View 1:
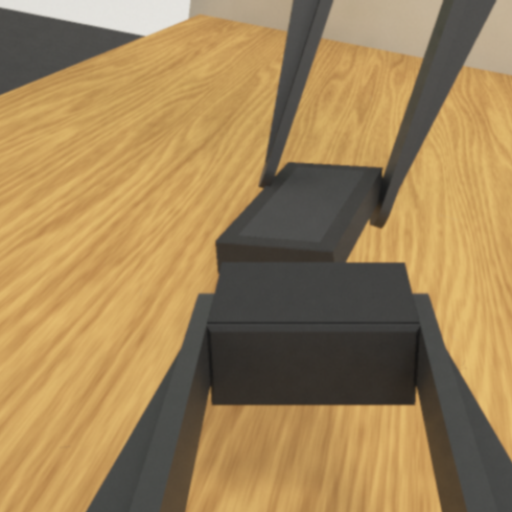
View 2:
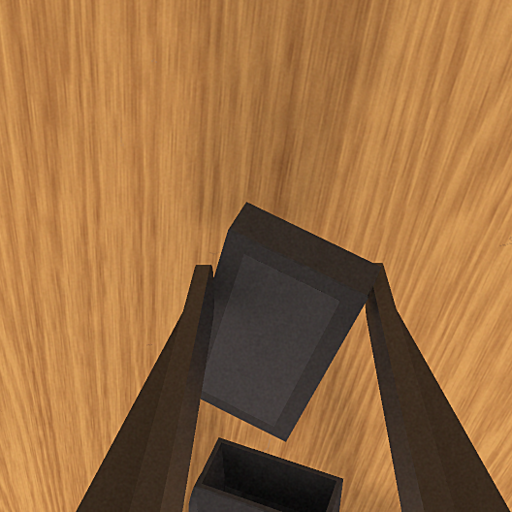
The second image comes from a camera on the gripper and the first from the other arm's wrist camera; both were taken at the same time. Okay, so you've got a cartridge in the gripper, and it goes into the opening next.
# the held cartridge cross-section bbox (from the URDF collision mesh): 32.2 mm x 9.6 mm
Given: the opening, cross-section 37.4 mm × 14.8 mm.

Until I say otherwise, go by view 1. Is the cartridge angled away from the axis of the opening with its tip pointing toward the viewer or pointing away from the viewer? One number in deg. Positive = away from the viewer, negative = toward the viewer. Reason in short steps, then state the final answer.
Tip at (273, 263)
50 mm back along its center line: (320, 197)
If it were straight, that would be at (280, 197)
The difference has a component of 4.1 px toward the viewer
At about 3.0 px/mm, that's 4.1 / 3.0 = 1.4 mm
Its rear end leans asin(1.4 / 50) = 2° that way, so its tip points away from the viewer
So: 2

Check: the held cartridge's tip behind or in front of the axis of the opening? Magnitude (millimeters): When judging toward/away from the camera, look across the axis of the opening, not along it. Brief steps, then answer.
View 1: tip at (273, 263), opening at (313, 297)
View 2: tip at (239, 402), opening at (269, 482)
Let g be the gap along the axis, d the offset away from view 1's camera, and s the offset to the right in view 1
s ≈ -10.1 mm
In view 1 it looks 9.1 mm out along the axis: 0.45 g - 0.89 d - 0.05 s = 9.1
In view 2 it looks 21.4 mm out along the axis: 0.48 g + 0.84 d - 0.27 s = 21.4
Solving: g = 29.6 mm, d = 5.3 mm
So: behind, 5.3 mm

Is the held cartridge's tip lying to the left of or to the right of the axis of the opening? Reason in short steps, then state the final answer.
Tip at (273, 263), opening at (313, 297)
Gap along the axis ≈ 29.7 mm
Pushed straight in, it lands at (268, 316)
Its miss has a component of 44.3 px to the left
Scale that way ≈ 4.38 px/mm
Offset = 44.3 / 4.38 = 10.1 mm
So: left

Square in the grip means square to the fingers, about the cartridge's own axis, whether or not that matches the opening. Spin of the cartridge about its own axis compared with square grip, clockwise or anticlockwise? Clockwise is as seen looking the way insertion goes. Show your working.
Across its tip, its midline runs from (215, 257) to (333, 268)
Square in the fingers, that would run from (218, 236) to (329, 289)
So it's rolled about 23° clockwise
So: clockwise

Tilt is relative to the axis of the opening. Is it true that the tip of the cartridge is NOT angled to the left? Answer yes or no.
no

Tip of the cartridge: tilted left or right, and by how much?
Left by 15°
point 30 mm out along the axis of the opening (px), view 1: (313, 245)
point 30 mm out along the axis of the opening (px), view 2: (268, 426)
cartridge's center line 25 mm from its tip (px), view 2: (259, 356)
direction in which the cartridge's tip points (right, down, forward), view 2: [-0.25, 0.62, 0.75]
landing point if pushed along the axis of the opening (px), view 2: (242, 457)

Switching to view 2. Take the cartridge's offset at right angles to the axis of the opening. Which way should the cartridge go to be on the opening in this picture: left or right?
right

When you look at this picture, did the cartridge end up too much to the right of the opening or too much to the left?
left

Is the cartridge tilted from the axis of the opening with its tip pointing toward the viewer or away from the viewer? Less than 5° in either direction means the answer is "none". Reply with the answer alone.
away
